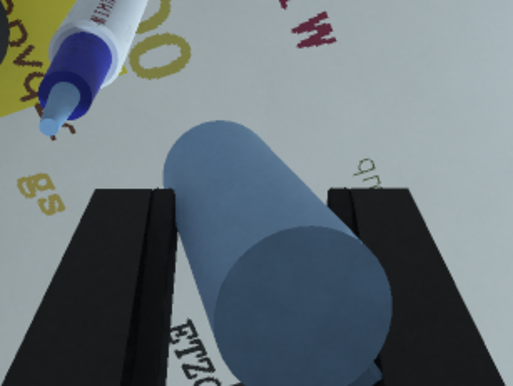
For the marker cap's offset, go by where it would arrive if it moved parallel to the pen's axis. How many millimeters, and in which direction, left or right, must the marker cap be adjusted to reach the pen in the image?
19.1 mm, left

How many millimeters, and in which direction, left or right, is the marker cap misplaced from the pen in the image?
19.1 mm, right

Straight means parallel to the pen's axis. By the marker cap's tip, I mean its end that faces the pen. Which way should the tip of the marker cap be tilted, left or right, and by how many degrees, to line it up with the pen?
Right, 7 degrees

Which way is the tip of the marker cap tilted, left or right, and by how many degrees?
Left, 7 degrees

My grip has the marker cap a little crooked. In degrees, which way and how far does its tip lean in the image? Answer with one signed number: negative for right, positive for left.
7°

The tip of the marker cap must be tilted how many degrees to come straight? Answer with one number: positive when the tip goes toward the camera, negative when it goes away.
+16°

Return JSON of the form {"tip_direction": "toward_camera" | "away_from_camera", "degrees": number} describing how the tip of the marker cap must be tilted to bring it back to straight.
{"tip_direction": "toward_camera", "degrees": 16}
